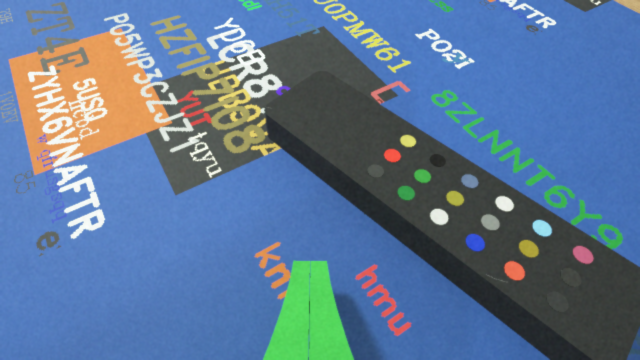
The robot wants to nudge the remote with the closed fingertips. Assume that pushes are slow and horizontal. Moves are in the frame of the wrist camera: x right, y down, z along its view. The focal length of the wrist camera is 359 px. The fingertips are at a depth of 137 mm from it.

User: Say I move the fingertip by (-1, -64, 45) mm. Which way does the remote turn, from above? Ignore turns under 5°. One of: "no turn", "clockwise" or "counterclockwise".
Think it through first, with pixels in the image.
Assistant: The push goes from (309, 277) to (310, 126).
In the image, it goes mostly up.
The center of mass is at (424, 193).
The push's line passes left of the center of mass.
Pushing up, left of the center of mass, turns it clockwise.
Answer: clockwise

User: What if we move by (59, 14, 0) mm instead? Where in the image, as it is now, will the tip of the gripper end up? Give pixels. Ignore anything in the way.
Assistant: (463, 312)

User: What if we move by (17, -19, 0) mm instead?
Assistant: (354, 226)
